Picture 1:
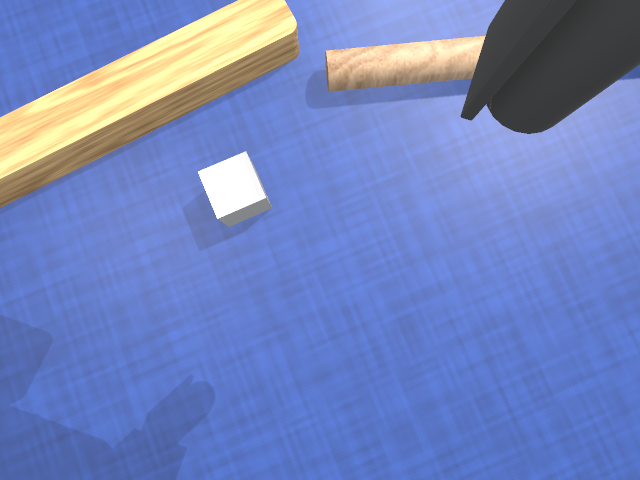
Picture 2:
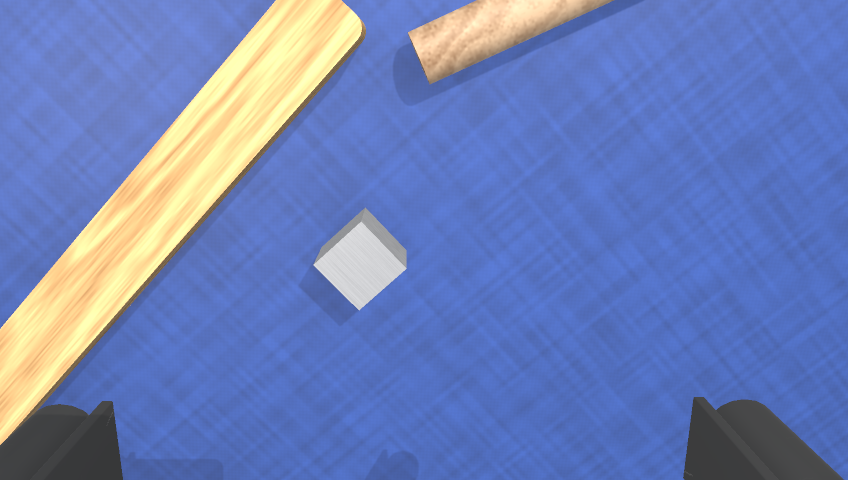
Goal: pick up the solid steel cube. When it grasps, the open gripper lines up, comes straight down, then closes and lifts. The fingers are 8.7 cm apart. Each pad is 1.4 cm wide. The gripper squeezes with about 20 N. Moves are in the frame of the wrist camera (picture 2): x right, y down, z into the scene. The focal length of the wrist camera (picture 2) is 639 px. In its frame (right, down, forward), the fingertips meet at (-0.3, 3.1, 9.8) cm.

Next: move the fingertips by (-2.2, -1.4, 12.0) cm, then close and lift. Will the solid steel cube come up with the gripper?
No

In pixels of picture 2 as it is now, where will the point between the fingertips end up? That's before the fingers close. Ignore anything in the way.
(351, 287)

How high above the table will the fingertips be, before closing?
1.1 cm
